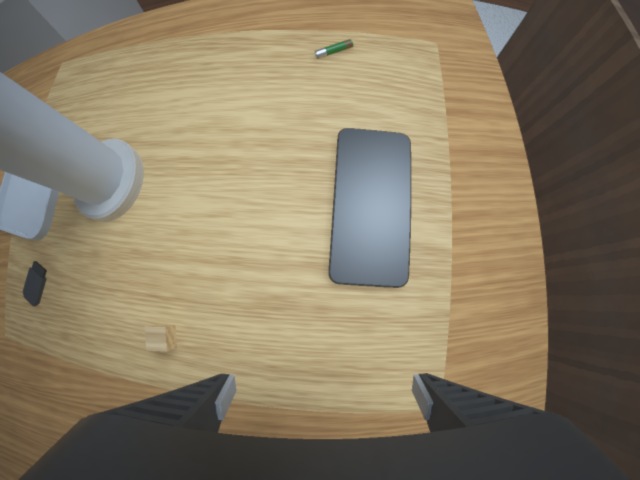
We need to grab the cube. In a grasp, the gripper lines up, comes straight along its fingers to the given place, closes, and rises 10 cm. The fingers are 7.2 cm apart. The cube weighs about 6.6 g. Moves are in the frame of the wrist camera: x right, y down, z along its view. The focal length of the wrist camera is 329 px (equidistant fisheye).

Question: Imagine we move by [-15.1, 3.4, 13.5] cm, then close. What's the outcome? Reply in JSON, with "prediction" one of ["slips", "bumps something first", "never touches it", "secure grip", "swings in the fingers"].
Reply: {"prediction": "never touches it"}

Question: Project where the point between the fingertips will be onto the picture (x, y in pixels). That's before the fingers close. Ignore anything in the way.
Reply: [152, 343]

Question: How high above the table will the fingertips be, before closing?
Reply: 2.6 cm
